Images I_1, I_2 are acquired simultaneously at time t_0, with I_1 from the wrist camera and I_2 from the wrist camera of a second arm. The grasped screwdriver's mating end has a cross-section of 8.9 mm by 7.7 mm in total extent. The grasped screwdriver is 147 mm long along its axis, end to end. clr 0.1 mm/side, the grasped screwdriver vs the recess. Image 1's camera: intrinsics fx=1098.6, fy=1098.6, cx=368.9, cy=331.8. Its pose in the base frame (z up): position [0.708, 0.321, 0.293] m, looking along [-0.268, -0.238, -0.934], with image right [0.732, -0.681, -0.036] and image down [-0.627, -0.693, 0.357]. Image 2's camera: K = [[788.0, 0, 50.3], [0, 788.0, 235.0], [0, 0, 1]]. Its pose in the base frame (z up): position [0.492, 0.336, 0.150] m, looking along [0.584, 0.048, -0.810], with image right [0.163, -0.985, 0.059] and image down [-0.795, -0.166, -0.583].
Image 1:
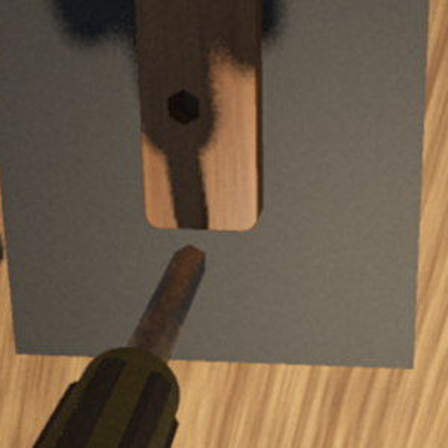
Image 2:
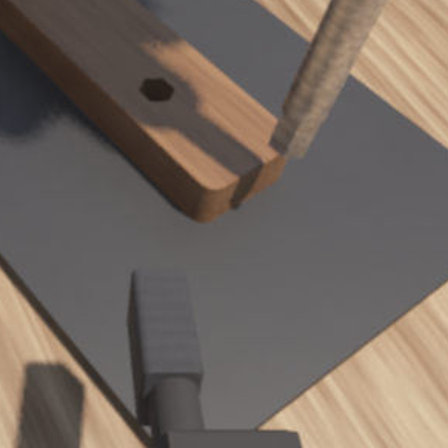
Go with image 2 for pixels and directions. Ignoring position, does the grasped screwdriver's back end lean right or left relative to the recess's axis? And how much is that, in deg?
1.8° right

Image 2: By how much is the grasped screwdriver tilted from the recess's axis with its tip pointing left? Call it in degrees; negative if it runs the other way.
1.8

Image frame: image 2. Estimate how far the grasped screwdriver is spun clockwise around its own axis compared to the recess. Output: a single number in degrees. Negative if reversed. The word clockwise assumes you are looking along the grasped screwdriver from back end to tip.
-0.9

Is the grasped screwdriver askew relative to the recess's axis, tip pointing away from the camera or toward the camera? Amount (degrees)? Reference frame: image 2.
2.3° toward

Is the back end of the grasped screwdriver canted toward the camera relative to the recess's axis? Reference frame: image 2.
no

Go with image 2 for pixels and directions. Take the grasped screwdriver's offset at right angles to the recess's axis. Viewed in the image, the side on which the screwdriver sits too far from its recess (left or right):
Right

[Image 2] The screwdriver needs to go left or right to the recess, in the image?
Left

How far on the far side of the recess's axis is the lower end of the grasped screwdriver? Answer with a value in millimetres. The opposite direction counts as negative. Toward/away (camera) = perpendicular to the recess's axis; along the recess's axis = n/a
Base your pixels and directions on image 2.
-18.1

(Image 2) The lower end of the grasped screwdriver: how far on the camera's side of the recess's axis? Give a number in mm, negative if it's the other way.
18.1
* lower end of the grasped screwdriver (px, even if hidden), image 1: [190, 260]
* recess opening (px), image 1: [183, 107]
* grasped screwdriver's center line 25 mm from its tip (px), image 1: [175, 292]
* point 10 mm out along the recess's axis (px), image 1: [175, 114]
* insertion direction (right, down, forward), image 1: [0.04, -0.36, 0.93]
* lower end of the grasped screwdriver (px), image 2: [286, 146]
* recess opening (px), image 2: [156, 89]
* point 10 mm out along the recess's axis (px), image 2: [163, 58]
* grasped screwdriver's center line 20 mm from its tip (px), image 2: [322, 74]
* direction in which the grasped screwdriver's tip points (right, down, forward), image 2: [-0.10, 0.60, 0.79]
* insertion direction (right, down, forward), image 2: [-0.06, 0.58, 0.81]
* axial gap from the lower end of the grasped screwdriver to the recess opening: 11.6 mm
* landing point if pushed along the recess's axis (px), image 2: [271, 181]
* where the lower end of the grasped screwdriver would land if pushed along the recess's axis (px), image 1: [198, 247]
